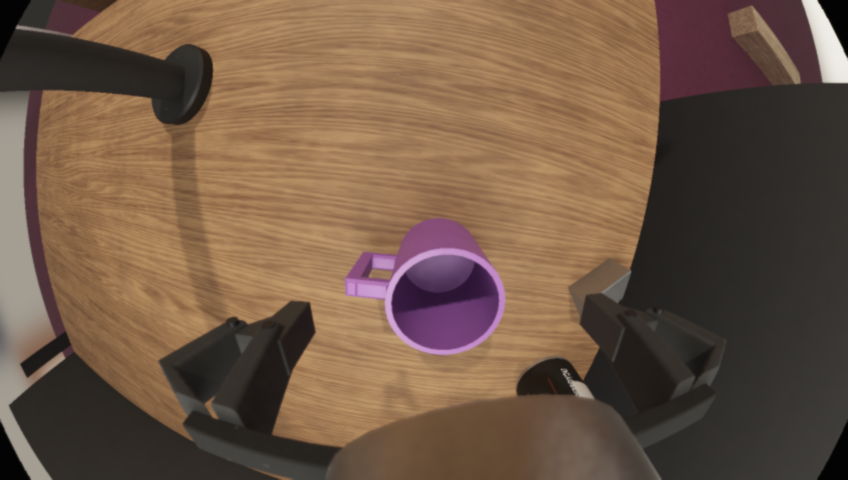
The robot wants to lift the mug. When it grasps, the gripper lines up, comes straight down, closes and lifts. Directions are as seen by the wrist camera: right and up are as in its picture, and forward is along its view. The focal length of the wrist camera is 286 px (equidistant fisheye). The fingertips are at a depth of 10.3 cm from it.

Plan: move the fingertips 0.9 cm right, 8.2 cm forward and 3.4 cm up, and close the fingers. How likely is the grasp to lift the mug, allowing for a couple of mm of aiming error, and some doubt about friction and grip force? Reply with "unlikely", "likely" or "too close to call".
unlikely
